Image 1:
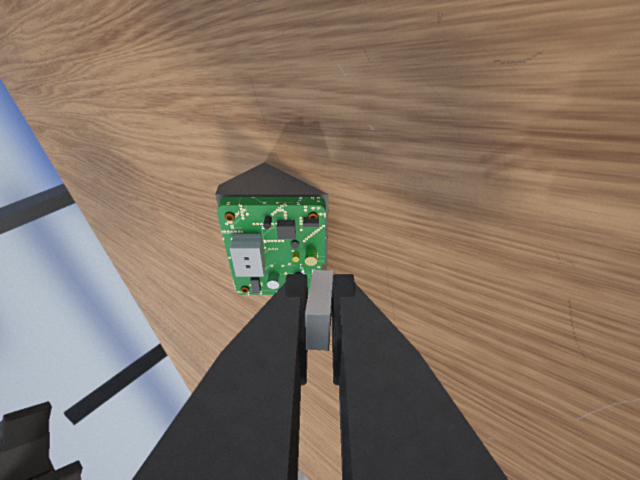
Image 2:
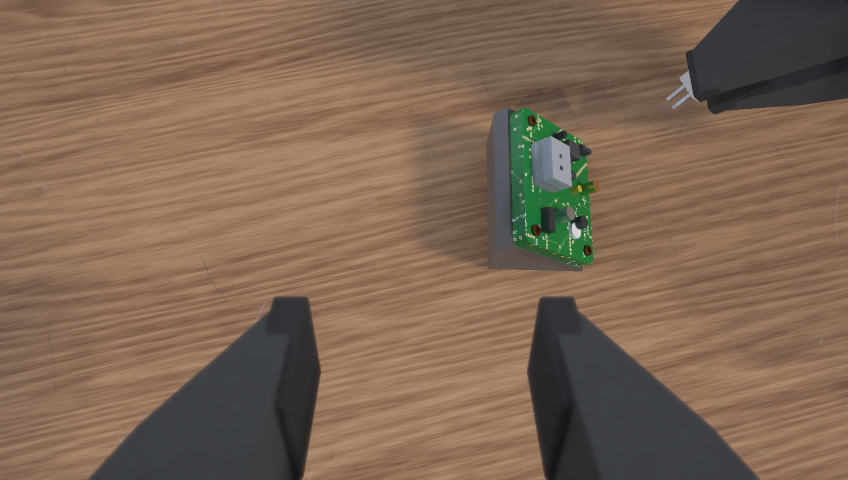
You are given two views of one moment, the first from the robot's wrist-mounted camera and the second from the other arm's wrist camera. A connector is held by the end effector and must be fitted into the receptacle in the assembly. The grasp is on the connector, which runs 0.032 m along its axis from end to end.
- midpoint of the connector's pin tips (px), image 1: [324, 273]
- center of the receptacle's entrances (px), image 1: [247, 263]
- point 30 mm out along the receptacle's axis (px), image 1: [235, 318]
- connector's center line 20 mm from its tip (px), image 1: [320, 306]
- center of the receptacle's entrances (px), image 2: [561, 161]
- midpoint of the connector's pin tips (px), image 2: [670, 104]
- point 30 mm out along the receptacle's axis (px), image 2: [631, 136]
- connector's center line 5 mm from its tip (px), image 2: [681, 96]
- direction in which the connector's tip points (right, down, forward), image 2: [-0.60, 0.53, 0.60]
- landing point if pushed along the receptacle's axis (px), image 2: [602, 130]
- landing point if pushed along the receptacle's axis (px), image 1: [323, 215]
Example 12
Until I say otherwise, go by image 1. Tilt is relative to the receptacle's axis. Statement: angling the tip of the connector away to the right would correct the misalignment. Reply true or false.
false
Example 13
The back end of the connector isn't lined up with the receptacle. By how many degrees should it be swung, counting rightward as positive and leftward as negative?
+6°
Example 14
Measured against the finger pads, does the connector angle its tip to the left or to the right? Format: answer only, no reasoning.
right
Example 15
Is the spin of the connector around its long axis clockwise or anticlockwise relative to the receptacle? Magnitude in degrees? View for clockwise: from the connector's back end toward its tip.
0 deg
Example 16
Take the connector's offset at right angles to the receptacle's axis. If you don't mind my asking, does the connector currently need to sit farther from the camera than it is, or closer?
farther
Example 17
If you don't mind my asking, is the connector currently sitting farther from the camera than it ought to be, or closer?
closer
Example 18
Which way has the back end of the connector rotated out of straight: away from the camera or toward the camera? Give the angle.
Toward the camera, 19°
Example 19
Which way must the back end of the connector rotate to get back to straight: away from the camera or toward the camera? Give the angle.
Away from the camera, 19°
